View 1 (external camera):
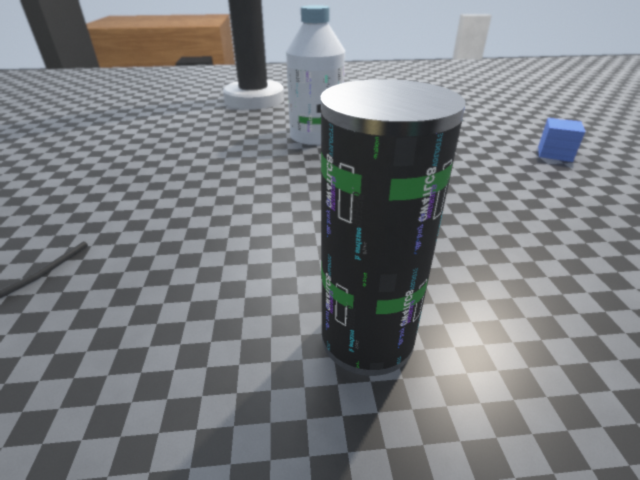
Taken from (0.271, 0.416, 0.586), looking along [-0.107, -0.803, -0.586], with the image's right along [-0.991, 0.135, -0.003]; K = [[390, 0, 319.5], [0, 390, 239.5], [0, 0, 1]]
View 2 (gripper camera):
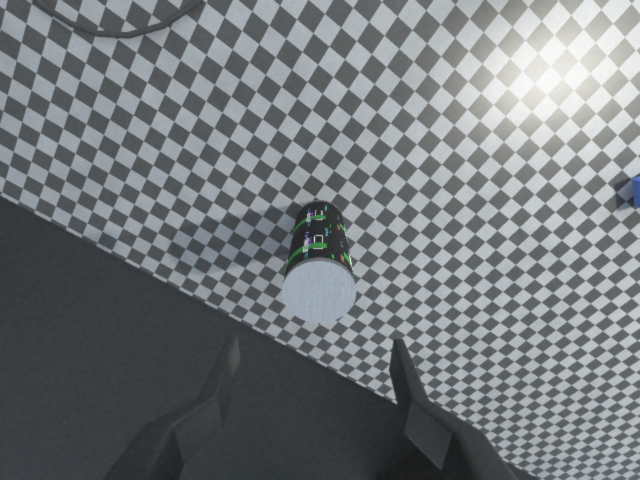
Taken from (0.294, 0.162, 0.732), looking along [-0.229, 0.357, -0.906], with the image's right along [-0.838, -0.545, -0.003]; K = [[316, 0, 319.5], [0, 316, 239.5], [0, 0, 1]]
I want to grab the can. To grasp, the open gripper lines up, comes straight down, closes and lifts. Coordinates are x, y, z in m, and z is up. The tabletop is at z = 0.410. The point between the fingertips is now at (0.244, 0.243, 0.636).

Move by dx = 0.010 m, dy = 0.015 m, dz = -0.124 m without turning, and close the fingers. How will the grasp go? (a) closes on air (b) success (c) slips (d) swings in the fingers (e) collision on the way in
e

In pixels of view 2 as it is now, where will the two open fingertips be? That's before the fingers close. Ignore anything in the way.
(256, 238) and (336, 240)

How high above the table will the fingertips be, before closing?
0.102 m

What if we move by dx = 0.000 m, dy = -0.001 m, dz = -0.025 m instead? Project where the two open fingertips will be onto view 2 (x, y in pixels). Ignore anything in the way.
(253, 310) and (382, 313)

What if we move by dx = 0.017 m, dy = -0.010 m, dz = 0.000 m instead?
(209, 317) and (370, 320)

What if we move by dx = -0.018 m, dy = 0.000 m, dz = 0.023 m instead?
(271, 422) and (444, 425)

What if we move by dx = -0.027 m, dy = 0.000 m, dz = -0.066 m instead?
(304, 290) and (403, 292)
